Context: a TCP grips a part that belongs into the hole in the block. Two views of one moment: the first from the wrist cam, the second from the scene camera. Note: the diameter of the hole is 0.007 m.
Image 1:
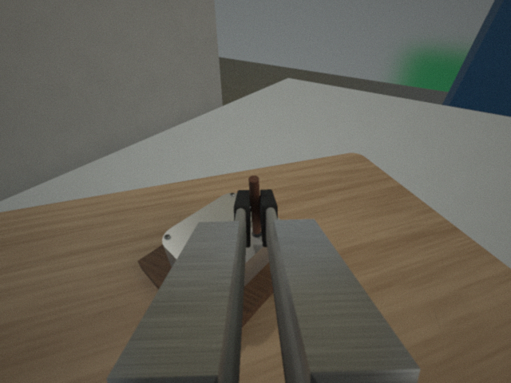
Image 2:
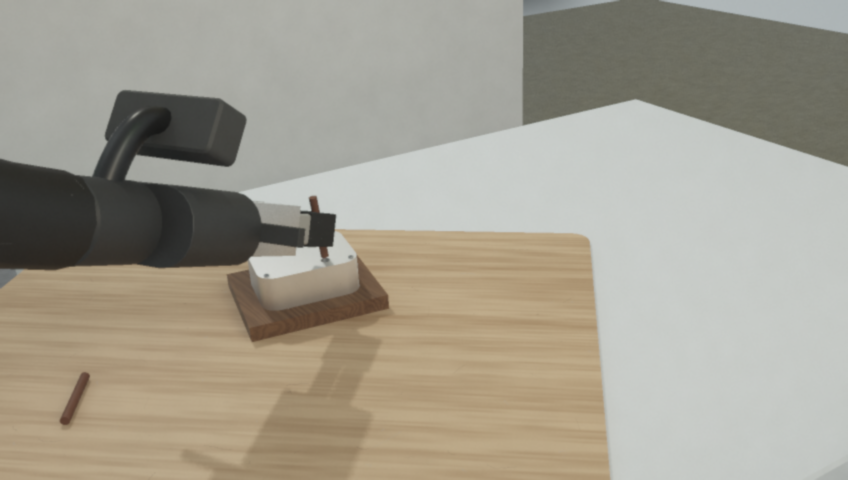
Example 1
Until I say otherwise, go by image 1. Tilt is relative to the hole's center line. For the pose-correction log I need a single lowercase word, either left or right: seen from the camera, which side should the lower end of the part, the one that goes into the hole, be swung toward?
left
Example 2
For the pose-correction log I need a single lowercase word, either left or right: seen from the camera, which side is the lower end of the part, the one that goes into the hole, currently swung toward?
right
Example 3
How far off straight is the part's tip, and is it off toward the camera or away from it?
4°, away from the camera
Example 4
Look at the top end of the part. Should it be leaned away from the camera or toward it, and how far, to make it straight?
Away from the camera, 4 degrees
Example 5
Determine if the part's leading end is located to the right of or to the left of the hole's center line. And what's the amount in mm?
left, 0.1 mm
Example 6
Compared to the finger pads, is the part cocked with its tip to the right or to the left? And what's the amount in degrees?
right, 1°
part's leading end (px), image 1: [256, 230]
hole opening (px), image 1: [256, 233]
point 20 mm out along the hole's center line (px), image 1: [257, 212]
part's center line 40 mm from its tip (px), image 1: [254, 186]
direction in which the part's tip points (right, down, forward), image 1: [0.04, 0.73, 0.69]
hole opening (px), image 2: [325, 260]
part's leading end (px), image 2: [324, 256]
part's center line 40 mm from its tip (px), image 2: [314, 204]
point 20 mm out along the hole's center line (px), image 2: [322, 234]
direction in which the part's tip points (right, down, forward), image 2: [0.12, 0.87, 0.47]
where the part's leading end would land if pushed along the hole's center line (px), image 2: [325, 259]
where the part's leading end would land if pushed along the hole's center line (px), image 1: [256, 233]
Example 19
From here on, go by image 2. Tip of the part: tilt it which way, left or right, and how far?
5° to the left
